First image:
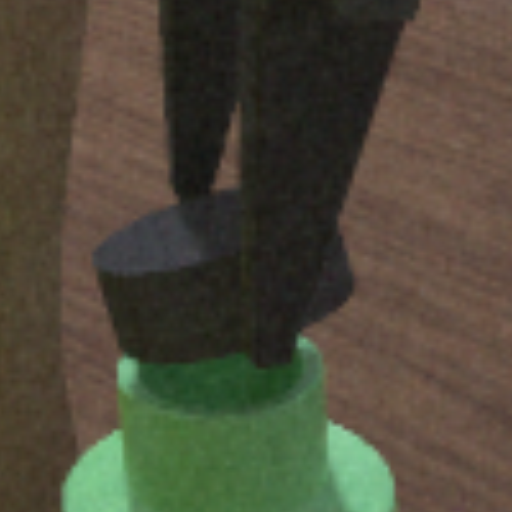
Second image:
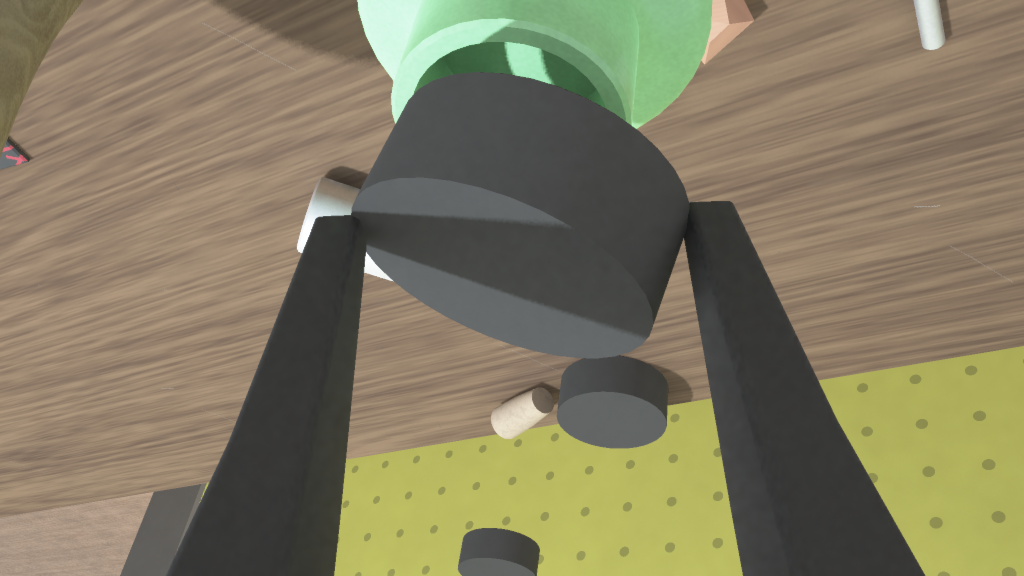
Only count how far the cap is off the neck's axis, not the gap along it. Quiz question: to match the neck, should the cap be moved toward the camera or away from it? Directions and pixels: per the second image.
Away from it
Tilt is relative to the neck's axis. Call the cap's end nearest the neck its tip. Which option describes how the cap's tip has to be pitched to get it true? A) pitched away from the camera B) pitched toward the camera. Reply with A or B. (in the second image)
A
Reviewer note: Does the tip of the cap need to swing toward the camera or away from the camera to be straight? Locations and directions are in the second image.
The tip needs to swing 13° away from the camera.
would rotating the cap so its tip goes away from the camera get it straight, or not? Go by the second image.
yes
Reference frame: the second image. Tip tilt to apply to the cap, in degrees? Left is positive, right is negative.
+12°
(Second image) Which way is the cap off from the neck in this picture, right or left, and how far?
Right, 5.7 mm
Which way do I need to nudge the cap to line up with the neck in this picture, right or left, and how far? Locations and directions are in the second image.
Left, 5.7 mm
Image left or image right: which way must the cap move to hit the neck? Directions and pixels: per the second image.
Image left
